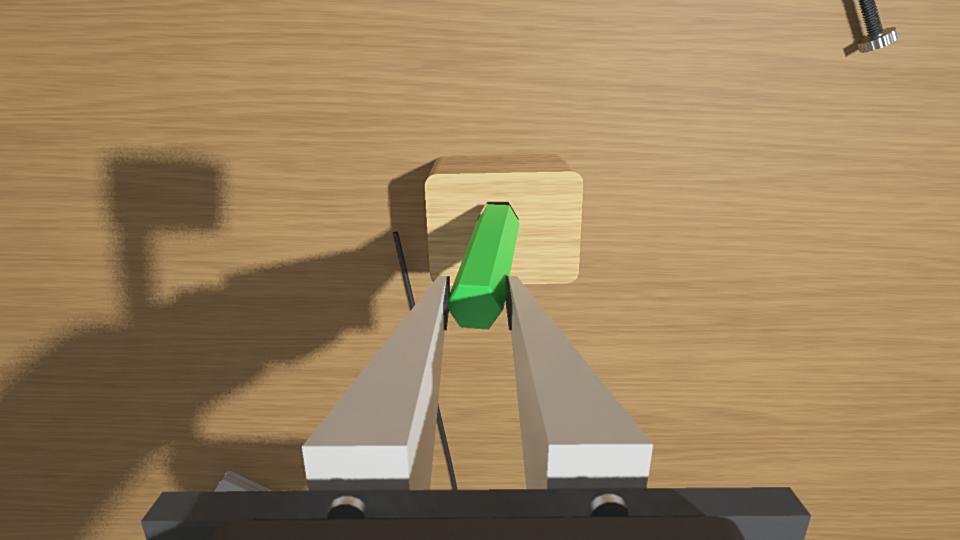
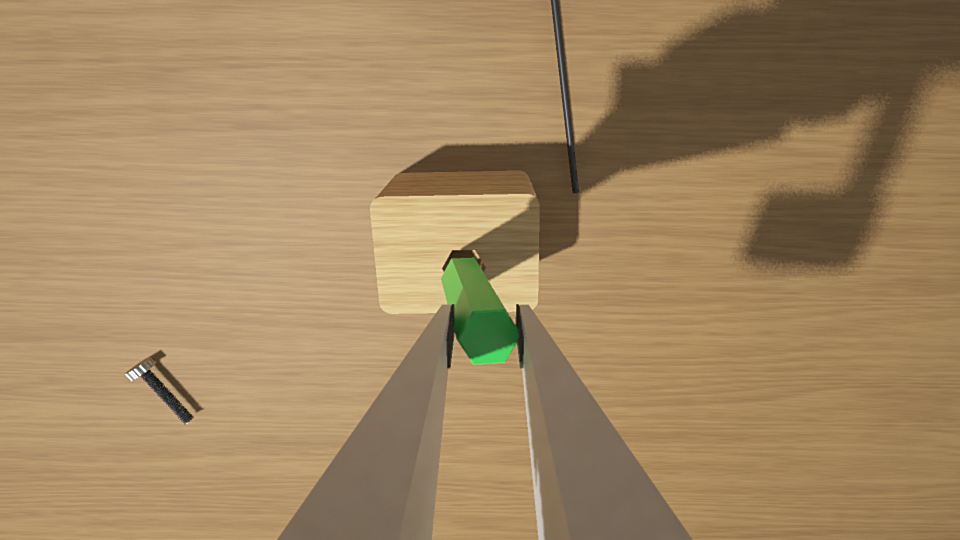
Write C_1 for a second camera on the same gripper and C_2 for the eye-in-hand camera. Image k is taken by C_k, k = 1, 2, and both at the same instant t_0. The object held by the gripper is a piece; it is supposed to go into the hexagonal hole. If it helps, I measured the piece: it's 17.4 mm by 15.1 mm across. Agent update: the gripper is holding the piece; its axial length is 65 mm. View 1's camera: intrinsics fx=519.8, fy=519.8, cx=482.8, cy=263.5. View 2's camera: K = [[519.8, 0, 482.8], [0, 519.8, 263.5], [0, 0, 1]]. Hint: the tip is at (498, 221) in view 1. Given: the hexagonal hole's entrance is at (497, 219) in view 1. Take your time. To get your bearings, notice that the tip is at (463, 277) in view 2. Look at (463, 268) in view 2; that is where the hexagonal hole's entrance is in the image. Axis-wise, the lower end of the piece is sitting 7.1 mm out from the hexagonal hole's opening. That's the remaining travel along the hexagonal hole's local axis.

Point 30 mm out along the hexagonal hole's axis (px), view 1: (500, 241)
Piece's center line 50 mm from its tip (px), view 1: (481, 283)
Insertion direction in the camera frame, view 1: [-0.01, -0.35, 0.94]
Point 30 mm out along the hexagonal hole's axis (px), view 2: (460, 299)
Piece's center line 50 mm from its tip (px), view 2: (481, 319)
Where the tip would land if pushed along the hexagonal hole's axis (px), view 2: (464, 270)
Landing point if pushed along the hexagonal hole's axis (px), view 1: (497, 217)
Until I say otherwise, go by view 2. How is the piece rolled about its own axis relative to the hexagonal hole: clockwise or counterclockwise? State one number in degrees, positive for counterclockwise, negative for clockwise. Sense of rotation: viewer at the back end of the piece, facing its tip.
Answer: -1
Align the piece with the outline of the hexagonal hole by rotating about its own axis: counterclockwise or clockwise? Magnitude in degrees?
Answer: Counterclockwise, 1 degree
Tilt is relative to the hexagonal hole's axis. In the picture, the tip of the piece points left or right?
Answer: left
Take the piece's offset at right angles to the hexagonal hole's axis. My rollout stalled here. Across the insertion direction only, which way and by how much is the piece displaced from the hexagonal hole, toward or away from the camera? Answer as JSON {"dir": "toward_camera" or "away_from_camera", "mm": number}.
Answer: {"dir": "away_from_camera", "mm": 0.9}
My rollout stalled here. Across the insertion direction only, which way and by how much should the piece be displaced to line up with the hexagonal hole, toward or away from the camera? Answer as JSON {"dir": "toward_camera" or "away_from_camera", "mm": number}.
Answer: {"dir": "toward_camera", "mm": 0.9}
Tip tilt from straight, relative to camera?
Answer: 8° away from the camera.
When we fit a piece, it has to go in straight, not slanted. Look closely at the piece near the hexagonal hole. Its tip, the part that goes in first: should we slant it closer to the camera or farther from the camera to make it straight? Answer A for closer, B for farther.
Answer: A
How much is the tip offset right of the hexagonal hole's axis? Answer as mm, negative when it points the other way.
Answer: 0.1
